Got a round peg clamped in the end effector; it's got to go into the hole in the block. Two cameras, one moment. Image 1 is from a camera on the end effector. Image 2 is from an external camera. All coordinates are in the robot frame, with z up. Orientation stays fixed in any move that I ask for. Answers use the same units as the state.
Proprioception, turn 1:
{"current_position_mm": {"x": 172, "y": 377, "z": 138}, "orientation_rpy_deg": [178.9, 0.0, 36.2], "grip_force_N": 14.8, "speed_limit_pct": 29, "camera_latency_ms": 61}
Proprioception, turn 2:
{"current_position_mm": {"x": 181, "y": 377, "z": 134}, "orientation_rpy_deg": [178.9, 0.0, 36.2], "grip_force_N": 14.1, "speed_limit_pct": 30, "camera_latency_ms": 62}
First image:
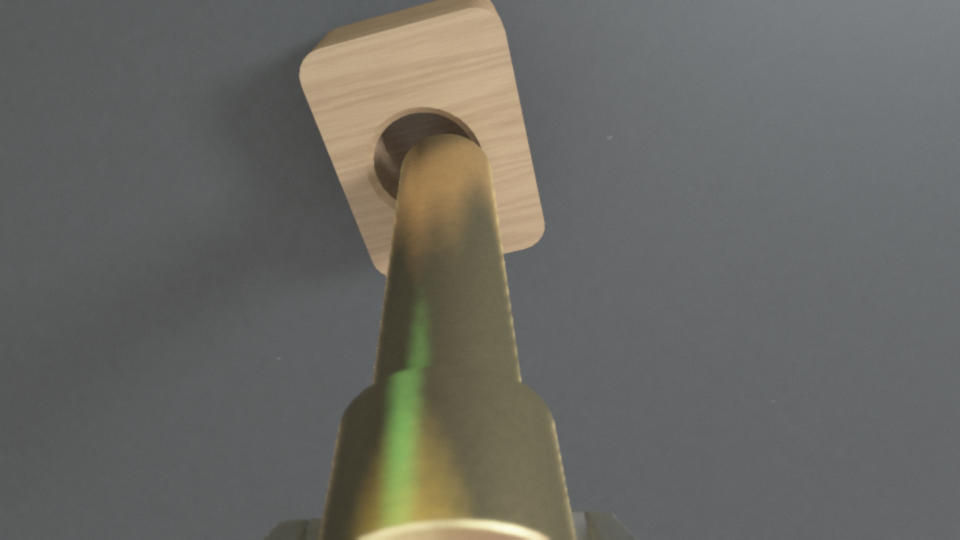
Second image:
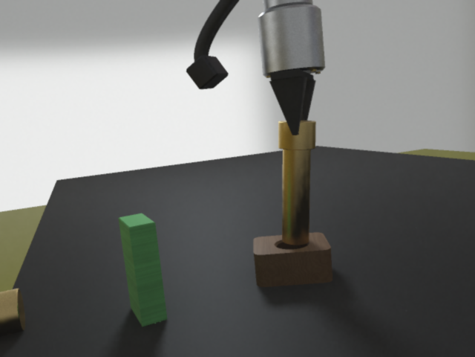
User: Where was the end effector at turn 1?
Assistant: {"x": 172, "y": 377, "z": 138}
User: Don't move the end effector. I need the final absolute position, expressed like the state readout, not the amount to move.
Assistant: {"x": 181, "y": 377, "z": 134}
